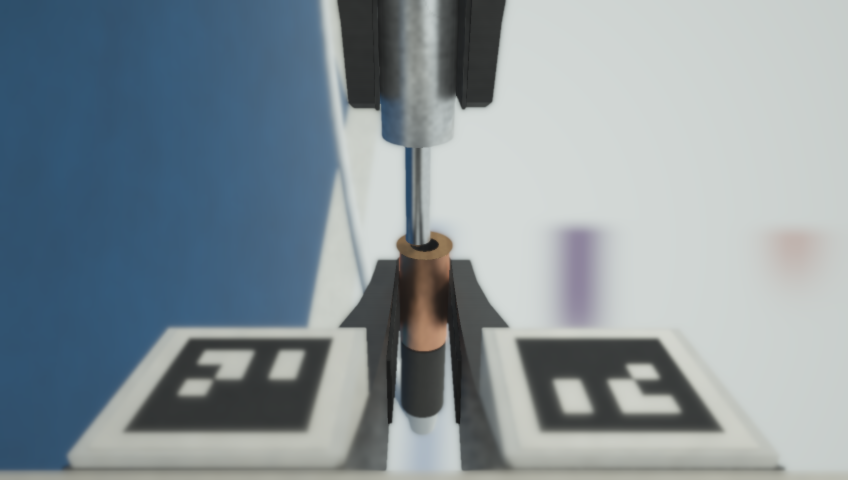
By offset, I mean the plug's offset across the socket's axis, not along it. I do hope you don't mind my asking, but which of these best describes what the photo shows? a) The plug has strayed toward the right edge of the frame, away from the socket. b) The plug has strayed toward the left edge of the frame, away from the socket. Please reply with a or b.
b
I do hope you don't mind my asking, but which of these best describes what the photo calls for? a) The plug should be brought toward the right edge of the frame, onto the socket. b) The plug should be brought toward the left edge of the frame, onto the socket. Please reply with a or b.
a
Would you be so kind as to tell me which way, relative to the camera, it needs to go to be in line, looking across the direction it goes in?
Away from the camera
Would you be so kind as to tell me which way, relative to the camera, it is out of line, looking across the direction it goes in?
Toward the camera
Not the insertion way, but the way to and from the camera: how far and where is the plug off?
1.4 mm too close to the camera
